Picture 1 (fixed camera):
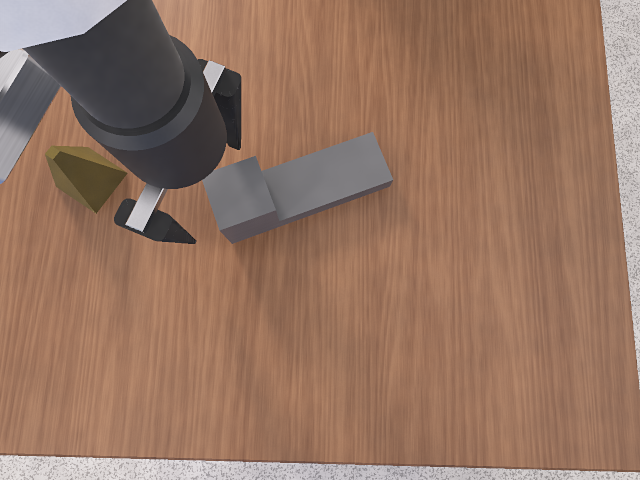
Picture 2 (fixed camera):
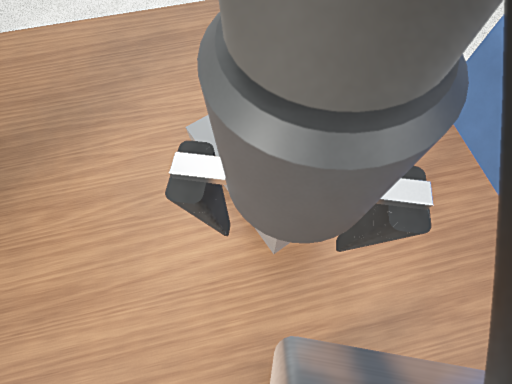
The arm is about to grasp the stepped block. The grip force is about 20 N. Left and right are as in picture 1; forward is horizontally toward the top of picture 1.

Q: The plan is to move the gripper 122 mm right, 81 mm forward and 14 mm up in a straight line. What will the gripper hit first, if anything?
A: The stepped block
